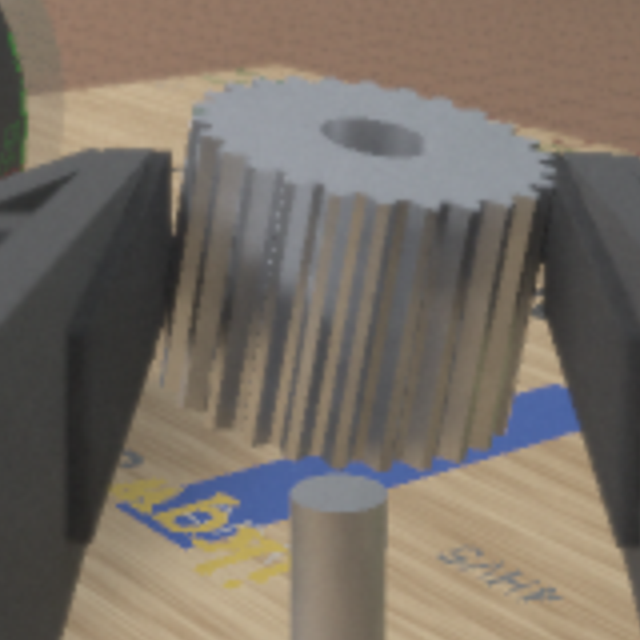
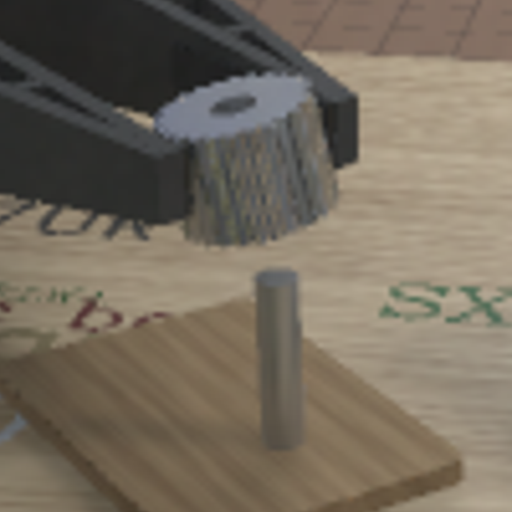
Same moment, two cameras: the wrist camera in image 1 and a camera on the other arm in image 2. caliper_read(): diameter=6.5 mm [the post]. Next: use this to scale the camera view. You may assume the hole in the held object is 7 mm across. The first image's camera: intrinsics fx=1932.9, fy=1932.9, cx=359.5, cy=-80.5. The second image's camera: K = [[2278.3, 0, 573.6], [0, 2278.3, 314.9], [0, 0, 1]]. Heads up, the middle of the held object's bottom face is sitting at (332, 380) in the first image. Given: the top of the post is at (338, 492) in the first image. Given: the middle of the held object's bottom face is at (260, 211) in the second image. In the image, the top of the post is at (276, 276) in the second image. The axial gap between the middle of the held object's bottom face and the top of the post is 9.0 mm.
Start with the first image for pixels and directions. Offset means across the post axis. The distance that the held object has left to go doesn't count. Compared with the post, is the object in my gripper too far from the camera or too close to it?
It's too close to the camera.

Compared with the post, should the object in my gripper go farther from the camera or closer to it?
It should go farther from the camera.

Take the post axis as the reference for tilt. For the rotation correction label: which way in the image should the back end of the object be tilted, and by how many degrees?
Left, 9°

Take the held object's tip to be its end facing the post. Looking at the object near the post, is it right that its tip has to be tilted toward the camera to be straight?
Yes

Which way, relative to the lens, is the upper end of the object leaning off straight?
Toward the lens

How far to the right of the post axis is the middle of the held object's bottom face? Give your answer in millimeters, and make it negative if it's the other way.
-0.5
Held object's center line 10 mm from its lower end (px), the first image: (358, 236)
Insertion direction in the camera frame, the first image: [-0.01, 1.00, 0.10]
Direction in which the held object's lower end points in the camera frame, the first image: [-0.16, 0.96, 0.21]
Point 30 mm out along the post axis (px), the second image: (267, 80)
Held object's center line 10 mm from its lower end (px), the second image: (244, 148)
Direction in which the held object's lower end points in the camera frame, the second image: [0.17, 0.87, 0.45]
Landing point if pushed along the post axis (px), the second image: (263, 268)
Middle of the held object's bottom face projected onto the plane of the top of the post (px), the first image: (331, 514)

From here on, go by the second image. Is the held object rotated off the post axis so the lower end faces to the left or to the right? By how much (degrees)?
11° right

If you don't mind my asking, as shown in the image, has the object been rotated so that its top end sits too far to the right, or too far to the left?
Its top end sits 11° too far to the left.

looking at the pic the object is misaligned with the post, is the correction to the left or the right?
to the right

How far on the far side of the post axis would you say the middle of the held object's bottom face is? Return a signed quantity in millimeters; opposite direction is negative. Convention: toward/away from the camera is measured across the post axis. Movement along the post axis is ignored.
3.1
